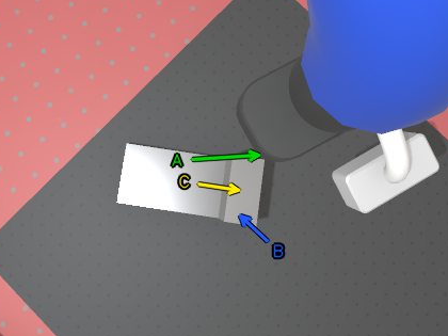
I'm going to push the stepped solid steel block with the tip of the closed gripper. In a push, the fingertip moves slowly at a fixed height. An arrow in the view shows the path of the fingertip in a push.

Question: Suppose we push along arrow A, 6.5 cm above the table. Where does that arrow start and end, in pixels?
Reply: From [192, 159] to [258, 155]

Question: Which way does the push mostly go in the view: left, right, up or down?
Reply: right

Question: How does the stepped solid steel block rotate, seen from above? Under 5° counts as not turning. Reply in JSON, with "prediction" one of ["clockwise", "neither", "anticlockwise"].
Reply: {"prediction": "clockwise"}
